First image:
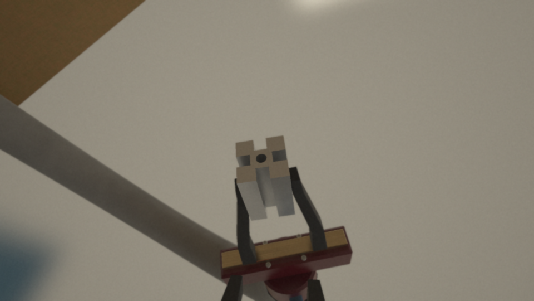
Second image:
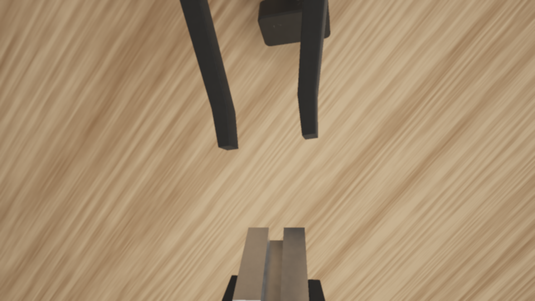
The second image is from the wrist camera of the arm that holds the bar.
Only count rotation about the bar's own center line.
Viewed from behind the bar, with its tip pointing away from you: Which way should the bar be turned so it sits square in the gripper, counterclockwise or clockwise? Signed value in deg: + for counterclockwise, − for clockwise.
-3
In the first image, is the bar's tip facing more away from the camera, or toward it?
toward
